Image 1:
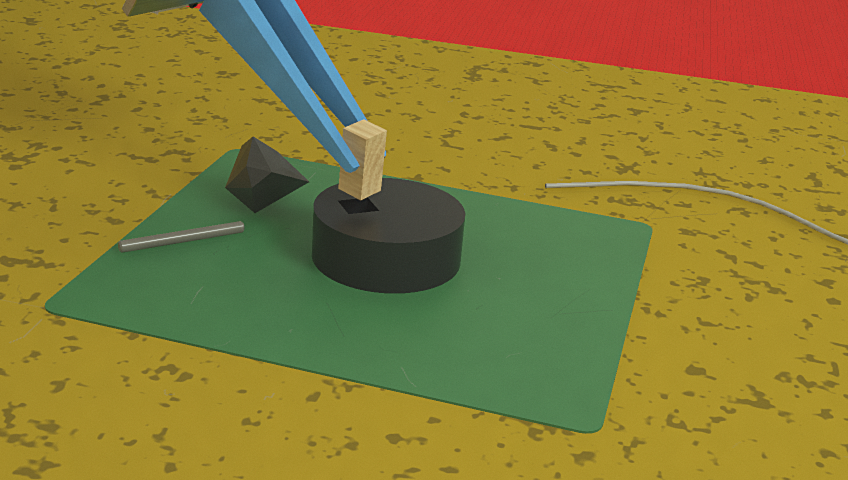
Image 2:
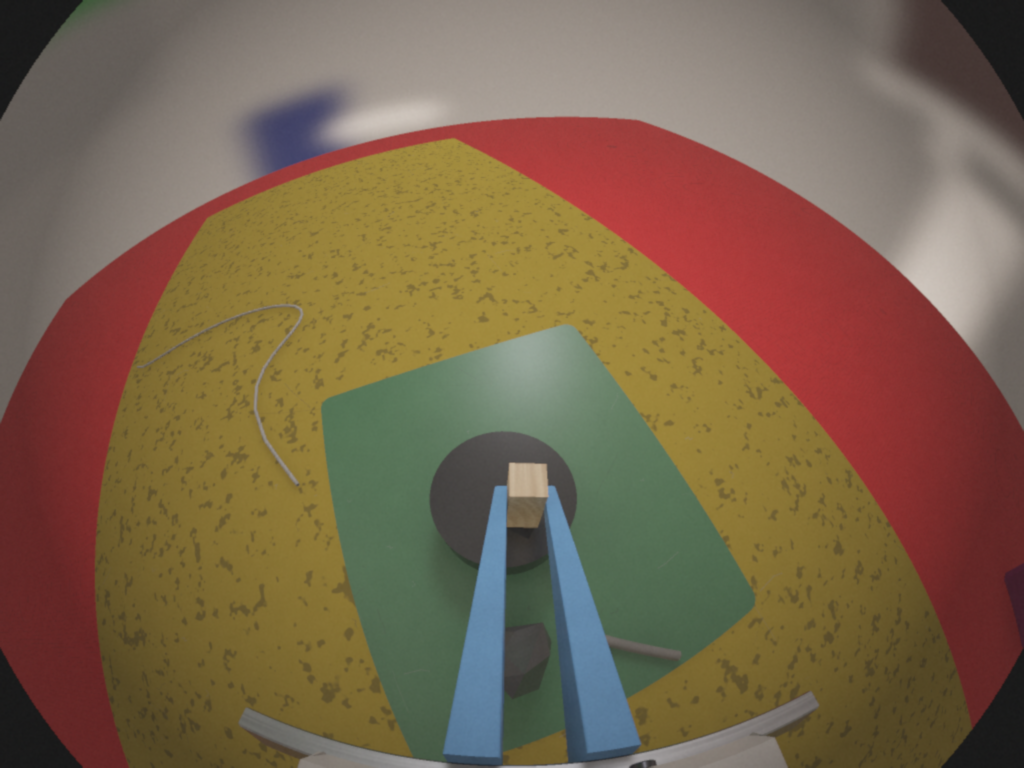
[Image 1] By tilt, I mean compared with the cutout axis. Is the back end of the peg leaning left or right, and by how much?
Right, 2°
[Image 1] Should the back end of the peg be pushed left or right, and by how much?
Left, 2°
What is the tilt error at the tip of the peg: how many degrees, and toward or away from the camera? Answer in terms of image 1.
6° away from the camera
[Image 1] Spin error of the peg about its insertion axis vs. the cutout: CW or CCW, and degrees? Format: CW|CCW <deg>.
CCW 28
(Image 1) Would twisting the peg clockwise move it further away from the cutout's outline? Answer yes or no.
No
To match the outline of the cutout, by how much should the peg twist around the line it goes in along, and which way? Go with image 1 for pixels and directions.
Clockwise, 28°.
